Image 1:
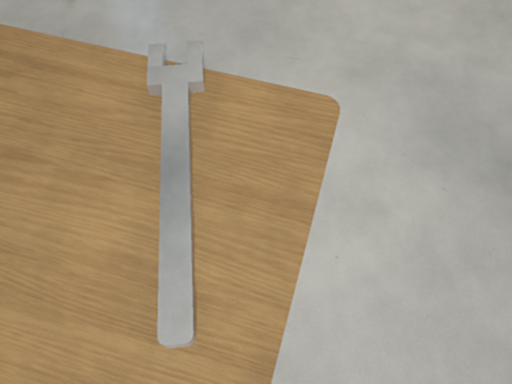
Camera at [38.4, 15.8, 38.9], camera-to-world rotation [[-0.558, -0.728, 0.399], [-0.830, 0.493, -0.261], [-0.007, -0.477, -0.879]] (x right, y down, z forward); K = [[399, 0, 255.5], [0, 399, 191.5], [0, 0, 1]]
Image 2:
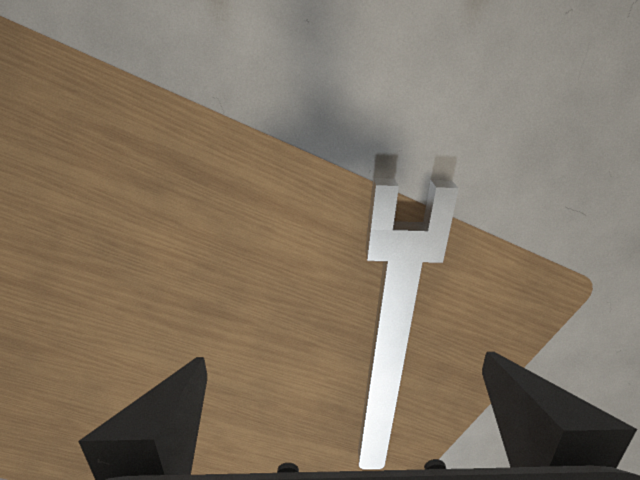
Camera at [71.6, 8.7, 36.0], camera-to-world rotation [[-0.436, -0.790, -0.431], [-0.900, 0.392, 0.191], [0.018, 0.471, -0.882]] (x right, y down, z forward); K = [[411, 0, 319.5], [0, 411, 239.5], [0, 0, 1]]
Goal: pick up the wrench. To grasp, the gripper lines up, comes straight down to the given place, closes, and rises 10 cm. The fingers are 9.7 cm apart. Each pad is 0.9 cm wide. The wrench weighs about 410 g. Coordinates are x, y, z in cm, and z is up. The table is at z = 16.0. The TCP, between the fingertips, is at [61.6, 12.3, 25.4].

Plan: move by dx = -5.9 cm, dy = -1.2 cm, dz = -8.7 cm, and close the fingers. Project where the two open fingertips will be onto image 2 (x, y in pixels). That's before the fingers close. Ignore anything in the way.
[311, 316] and [475, 313]

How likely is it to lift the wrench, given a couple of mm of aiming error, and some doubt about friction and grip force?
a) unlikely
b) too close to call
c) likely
c

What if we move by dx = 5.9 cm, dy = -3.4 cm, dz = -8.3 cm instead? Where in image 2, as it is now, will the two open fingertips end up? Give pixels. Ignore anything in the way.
[240, 117] and [455, 115]

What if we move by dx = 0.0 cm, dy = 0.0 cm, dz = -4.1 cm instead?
[227, 296] and [449, 293]

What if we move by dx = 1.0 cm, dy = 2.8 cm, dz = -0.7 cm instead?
[130, 358] and [396, 353]

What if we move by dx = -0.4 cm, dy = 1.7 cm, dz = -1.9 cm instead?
[186, 351] and [428, 347]

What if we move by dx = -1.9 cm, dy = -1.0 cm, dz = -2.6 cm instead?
[265, 342] and [495, 338]

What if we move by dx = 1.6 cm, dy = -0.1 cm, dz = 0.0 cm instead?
[180, 334] and [472, 329]

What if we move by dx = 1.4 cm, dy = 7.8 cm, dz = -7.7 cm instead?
[99, 291] and [281, 288]

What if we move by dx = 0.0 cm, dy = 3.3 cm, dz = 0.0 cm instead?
[129, 396] and [396, 391]
